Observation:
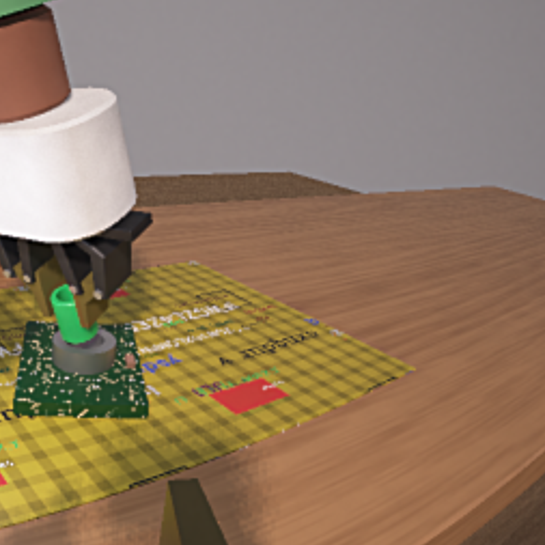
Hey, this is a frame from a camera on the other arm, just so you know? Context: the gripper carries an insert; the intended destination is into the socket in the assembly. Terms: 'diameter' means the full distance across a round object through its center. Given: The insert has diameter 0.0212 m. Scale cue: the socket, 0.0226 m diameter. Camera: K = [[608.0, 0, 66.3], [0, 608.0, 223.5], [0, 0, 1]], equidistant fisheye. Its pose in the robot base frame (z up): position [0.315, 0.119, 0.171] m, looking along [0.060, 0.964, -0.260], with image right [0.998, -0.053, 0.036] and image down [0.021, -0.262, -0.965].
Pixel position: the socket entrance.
(84, 339)

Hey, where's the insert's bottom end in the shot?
(79, 331)

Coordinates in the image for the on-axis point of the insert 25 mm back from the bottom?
(70, 294)

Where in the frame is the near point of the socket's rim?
(84, 348)

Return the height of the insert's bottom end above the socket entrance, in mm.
5.9 mm

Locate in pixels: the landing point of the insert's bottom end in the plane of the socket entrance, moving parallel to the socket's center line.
(79, 340)

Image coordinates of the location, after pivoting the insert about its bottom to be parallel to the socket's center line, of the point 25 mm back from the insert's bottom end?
(81, 289)

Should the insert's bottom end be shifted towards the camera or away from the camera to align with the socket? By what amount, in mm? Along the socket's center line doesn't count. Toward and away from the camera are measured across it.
Hard to tell from this view: probably between 5.0 mm towards and 7.0 mm away. A closer look or another angle would help.

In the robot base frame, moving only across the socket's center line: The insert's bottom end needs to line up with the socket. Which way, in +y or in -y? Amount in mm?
Can't tell exactly from this view: somewhere between 1.0 mm -y and 11.0 mm +y. A closer look or another angle would help.

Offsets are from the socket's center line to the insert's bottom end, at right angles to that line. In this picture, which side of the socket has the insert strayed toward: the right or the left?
It has strayed toward the left.

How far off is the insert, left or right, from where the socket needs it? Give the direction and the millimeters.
2.8 mm left

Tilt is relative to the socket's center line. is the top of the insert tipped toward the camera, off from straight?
yes

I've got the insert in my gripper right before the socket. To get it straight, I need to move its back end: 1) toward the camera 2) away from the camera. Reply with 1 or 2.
2

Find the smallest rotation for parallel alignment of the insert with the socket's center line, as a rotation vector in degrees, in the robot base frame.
[-11, 15, 0]

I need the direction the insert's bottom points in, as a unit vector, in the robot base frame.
[0.26, 0.19, -0.95]

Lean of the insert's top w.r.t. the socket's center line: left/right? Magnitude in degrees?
Left, 14 degrees
